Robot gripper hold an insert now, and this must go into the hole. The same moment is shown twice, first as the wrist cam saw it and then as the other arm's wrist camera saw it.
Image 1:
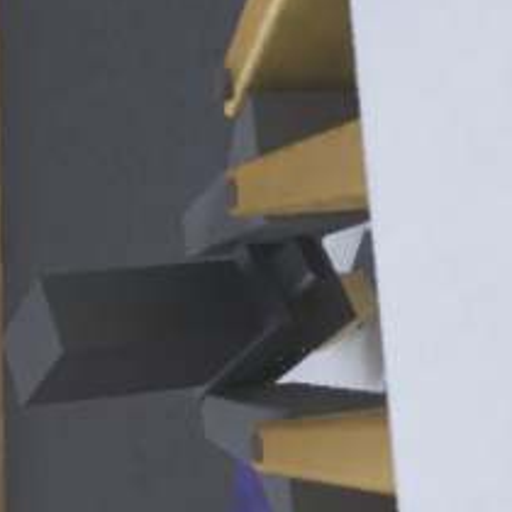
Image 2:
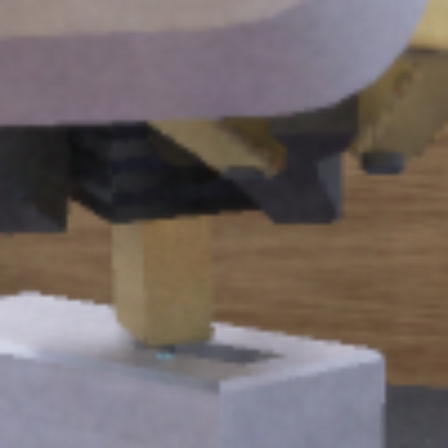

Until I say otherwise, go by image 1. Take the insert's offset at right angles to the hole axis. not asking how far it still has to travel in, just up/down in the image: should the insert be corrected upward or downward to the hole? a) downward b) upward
b

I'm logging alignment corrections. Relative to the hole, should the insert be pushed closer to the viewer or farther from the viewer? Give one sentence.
It should be pushed closer to the viewer.

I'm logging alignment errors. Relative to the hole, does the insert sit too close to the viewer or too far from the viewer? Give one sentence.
It sits too far from the viewer.

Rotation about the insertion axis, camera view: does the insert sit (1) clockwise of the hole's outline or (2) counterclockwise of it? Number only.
1

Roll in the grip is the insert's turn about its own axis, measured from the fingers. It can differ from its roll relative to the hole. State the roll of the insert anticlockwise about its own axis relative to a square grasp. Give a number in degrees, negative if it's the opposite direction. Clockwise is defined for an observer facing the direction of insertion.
+26

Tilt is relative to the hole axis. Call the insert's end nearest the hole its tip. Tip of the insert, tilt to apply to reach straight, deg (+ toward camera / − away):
2°

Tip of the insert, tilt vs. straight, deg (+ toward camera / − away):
-2°

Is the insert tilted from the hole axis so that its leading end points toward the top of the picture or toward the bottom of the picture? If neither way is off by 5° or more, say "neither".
neither

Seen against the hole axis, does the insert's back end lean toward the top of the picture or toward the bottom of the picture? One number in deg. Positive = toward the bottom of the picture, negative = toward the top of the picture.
+4
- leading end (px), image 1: (346, 312)
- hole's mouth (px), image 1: (363, 279)
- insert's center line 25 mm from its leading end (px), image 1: (251, 321)
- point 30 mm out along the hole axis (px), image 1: (242, 276)
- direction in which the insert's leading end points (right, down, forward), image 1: [0.81, -0.09, 0.58]
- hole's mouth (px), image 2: (206, 350)
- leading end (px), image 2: (163, 331)
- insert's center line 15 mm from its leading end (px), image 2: (157, 208)
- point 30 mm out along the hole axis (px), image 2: (213, 98)
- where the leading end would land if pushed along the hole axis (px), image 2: (163, 342)
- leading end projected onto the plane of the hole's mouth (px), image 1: (350, 312)
